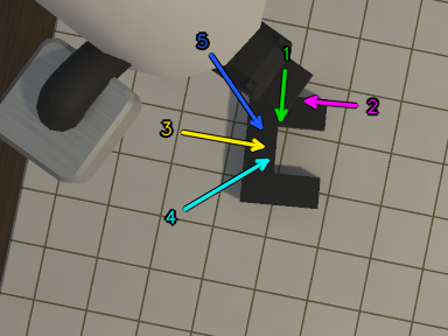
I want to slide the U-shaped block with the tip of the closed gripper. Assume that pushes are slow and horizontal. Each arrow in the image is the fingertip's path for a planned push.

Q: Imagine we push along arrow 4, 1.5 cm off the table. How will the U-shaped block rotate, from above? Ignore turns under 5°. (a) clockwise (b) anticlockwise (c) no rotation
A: b
